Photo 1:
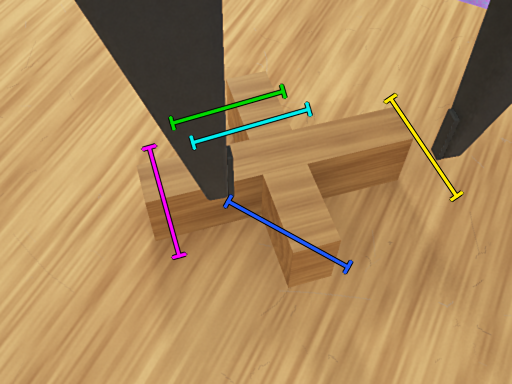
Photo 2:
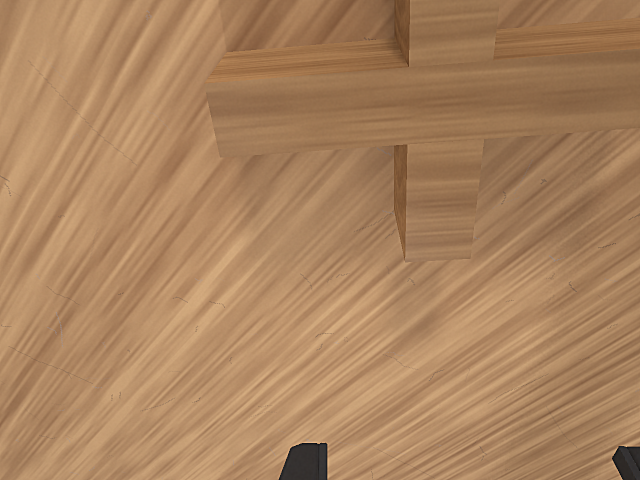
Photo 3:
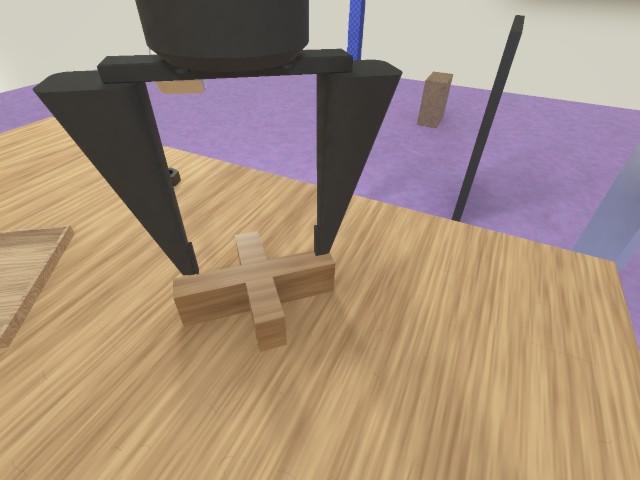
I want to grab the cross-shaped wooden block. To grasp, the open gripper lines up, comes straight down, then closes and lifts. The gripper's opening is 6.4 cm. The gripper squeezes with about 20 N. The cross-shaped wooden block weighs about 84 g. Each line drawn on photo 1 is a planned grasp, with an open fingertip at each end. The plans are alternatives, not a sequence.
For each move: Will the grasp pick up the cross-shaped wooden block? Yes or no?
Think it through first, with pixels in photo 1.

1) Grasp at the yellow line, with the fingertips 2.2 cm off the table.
Open fingertips: (390, 98) and (456, 196)
Way in: clear.
Between the pads: nothing. They close 0.5 cm to the side of it.
Answer: No

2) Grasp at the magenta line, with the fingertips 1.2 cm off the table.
Open fingertips: (149, 147) and (179, 255)
Way in: clear.
The fingers overlap it by 2.1 cm from their tips.
Width at the pads: 2.0 cm
Once gripped, the pads press on it head-on.
Weight: about 84 g
Center of mass: (276, 173), 5.4 cm horizontally from the middle of where it's gripped
The pads can hold that.
Answer: Yes

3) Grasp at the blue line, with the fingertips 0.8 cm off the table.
Open fingertips: (228, 201) and (347, 267)
Way in: a finger hits the cross-shaped wooden block at (221, 172).
Answer: No
